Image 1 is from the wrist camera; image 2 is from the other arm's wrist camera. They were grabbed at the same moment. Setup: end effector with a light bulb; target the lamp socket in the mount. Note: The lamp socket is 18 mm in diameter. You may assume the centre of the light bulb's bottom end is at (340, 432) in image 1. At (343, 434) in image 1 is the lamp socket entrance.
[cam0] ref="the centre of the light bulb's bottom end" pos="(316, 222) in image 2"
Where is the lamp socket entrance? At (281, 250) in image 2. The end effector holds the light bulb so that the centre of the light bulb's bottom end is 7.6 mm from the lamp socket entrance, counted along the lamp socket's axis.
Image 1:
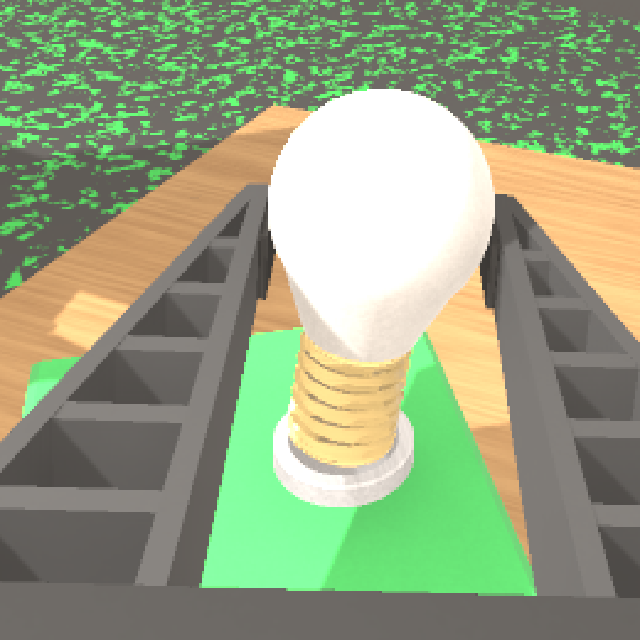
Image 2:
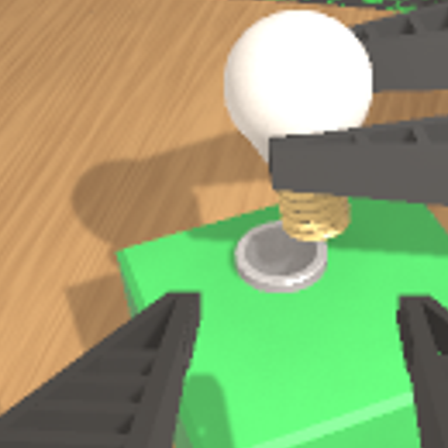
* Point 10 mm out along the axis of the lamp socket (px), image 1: (344, 380)
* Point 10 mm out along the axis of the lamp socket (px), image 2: (279, 219)
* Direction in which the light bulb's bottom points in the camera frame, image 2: [0.12, 0.79, 0.60]
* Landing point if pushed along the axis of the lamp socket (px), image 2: (317, 246)
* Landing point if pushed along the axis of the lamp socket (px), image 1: (339, 475)

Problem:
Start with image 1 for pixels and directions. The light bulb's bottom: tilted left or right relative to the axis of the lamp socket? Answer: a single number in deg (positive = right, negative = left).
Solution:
-9

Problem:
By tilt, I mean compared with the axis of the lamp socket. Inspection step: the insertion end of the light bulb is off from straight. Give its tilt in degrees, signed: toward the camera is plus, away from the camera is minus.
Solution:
3°

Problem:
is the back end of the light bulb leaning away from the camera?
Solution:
yes

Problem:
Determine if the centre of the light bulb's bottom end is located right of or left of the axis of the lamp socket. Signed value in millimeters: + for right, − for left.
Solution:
-0.5

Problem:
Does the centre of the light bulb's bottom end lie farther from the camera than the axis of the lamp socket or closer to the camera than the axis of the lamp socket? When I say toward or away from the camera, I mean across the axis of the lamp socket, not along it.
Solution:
Closer

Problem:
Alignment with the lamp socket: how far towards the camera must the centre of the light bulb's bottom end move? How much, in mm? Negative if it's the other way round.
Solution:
-9.0

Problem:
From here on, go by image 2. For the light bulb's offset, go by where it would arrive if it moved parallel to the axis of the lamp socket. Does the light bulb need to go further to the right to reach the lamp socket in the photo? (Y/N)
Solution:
N

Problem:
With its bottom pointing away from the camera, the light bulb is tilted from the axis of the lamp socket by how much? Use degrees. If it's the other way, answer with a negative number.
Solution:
-8

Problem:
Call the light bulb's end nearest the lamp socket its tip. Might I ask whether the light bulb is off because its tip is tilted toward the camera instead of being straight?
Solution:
Yes
